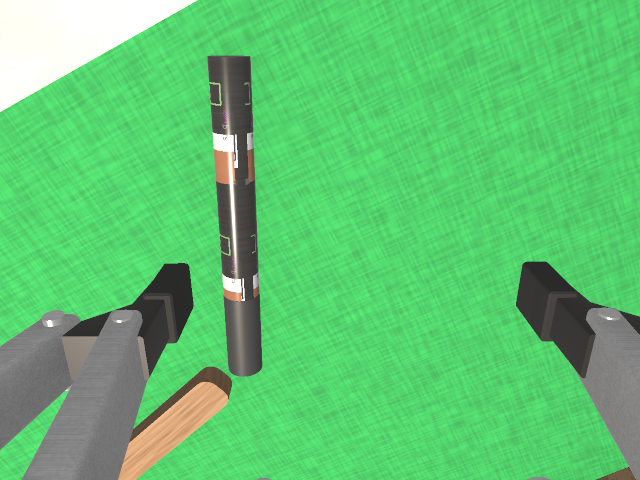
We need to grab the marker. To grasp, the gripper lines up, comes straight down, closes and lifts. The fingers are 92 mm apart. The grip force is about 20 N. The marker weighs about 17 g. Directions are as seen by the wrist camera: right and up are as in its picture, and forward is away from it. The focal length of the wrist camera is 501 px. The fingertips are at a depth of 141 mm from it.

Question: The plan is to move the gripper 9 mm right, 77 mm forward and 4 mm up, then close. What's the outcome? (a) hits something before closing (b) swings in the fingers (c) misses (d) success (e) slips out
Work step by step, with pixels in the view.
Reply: Open fingertips: (256, 260) and (467, 259)
Their height above the table: 9 mm
Way in: a finger hits the marker at (236, 255).
Answer: a
